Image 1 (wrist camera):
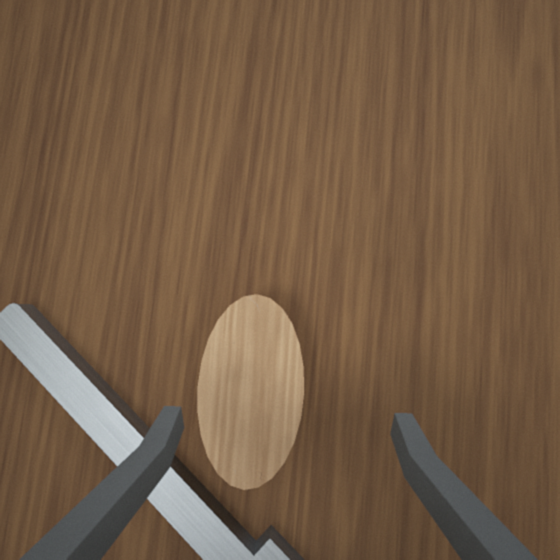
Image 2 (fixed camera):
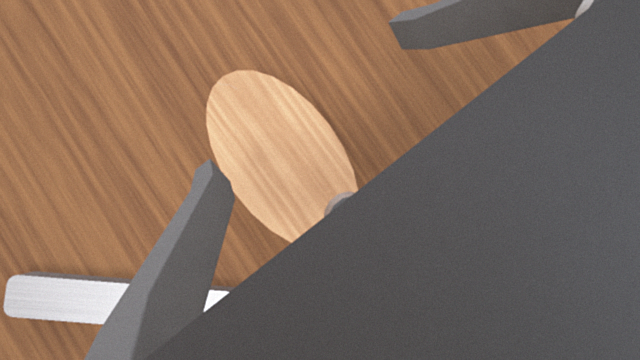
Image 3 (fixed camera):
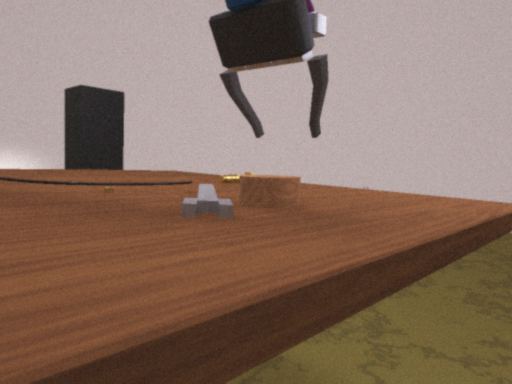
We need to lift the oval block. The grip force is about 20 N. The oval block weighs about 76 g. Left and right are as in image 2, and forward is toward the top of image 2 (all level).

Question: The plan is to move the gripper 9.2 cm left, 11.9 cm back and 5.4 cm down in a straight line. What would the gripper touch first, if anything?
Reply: Nothing
